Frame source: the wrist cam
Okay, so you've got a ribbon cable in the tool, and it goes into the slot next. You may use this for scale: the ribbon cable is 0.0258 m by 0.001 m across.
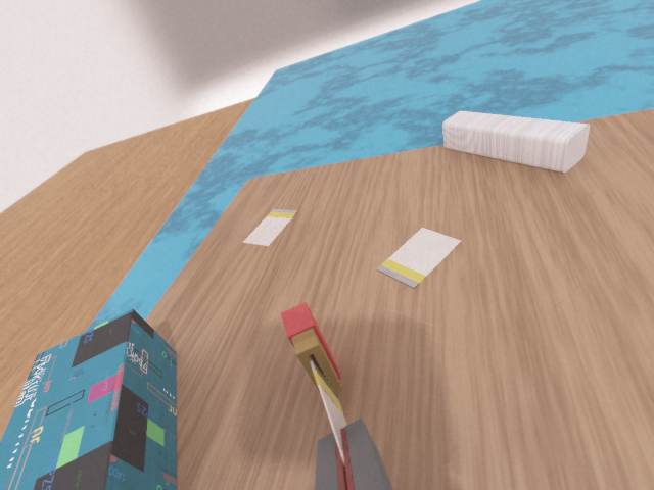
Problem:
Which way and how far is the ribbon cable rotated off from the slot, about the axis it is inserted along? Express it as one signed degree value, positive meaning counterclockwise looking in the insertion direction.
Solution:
+4°
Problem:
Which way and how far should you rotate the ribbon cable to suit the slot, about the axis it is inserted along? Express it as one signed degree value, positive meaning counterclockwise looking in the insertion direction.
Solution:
-4°
